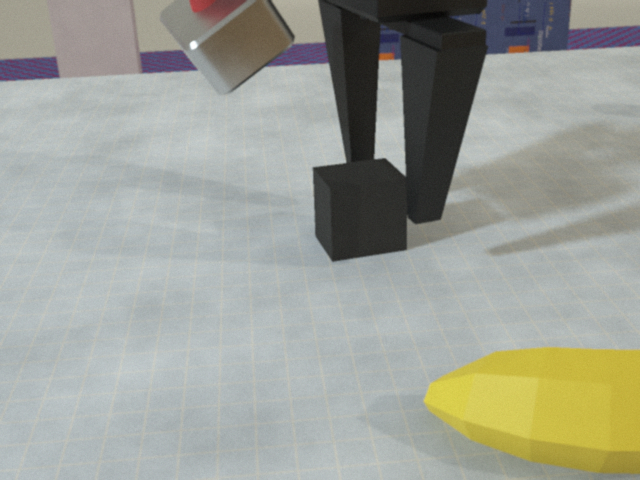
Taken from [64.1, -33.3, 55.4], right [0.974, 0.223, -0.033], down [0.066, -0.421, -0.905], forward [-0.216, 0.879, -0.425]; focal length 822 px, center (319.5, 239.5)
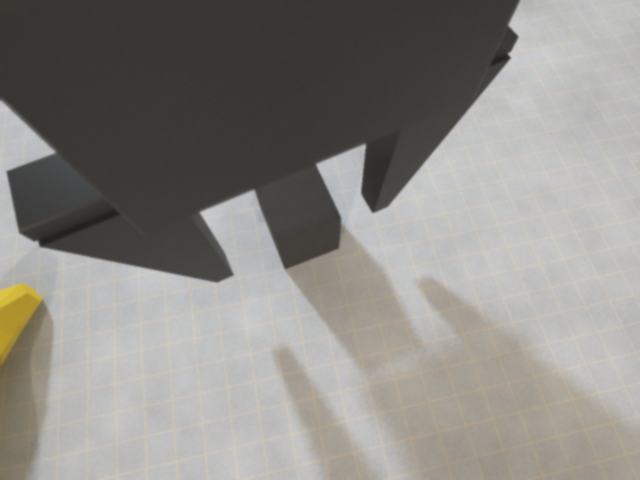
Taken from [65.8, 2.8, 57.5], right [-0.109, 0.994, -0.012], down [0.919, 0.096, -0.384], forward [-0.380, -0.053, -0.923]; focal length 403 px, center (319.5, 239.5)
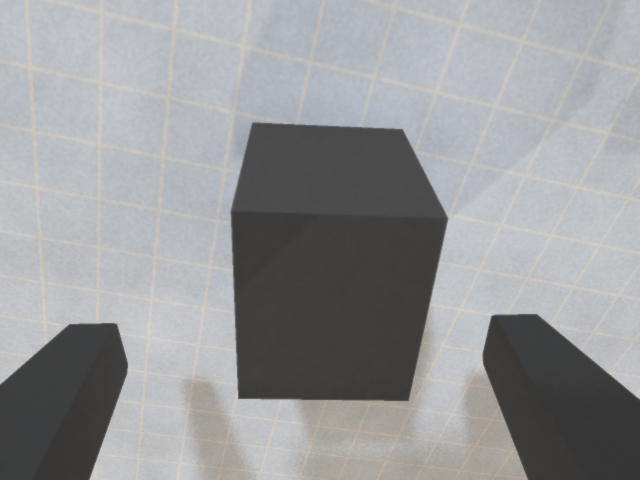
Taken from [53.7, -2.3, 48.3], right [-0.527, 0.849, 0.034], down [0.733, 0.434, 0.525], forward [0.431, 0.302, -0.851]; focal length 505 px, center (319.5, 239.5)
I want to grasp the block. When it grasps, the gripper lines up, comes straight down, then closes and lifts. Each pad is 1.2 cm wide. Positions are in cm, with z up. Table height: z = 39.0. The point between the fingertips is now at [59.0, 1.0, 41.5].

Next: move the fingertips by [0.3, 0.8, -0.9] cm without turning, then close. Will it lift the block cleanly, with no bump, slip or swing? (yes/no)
yes

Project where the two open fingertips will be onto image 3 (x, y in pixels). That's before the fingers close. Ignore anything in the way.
[168, 339] and [491, 331]

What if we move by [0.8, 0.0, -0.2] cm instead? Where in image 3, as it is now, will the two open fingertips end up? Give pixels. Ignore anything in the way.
[110, 363] and [453, 355]

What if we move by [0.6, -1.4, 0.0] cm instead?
[34, 337] and [406, 329]

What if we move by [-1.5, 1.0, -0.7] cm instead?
[214, 285] and [567, 278]
